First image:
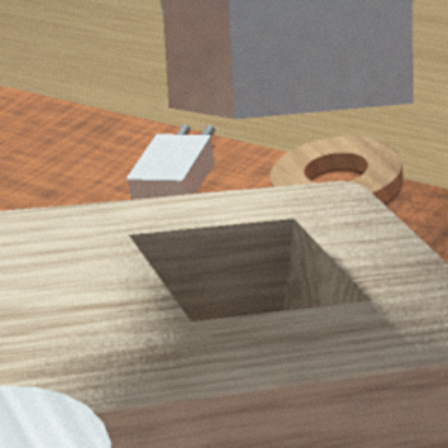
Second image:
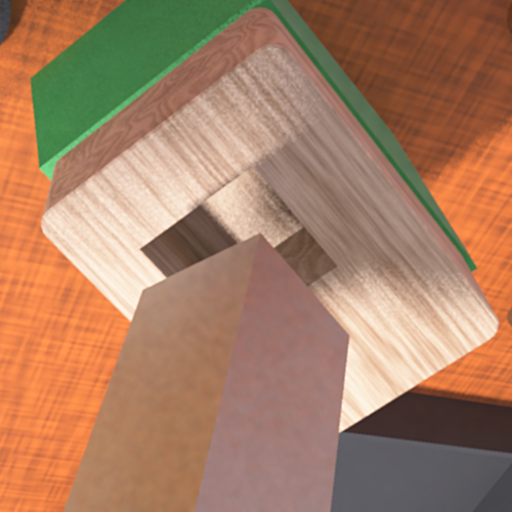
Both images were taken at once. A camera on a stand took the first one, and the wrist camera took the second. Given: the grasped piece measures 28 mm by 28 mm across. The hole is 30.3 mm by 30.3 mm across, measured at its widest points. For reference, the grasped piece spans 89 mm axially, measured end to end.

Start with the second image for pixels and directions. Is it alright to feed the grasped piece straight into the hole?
No. Swing the grasped piece's rear end 15° to the right and 10° nearer to the camera, pivoting on its leading end. Move the grasped piece 3.5 mm further from the camera. Then push it straight in.
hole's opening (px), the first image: [246, 266]
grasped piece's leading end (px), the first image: [286, 105]
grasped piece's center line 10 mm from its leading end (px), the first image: [284, 36]
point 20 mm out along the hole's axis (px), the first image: [258, 149]
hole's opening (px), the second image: [239, 257]
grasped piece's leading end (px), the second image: [245, 312]
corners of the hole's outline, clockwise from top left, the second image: [139, 248], [253, 165], [337, 266], [226, 341]
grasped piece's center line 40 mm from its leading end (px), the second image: [204, 487]
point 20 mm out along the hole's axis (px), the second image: [246, 307]
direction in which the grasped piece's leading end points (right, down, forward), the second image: [0.21, -0.61, 0.76]
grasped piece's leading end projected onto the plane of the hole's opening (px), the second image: [235, 243]
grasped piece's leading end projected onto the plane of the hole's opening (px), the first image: [268, 268]

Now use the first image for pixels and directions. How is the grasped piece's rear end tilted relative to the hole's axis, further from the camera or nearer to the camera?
further

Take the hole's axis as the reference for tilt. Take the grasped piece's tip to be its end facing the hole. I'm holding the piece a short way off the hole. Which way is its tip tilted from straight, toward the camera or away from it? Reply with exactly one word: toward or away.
toward
